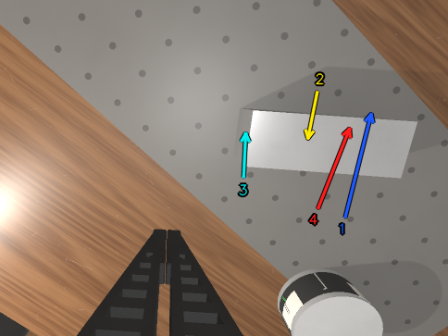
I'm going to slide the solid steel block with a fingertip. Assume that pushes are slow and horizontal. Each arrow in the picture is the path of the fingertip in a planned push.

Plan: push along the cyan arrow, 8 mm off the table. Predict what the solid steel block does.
It slides, and turns clockwise by about 20° (seen from above).
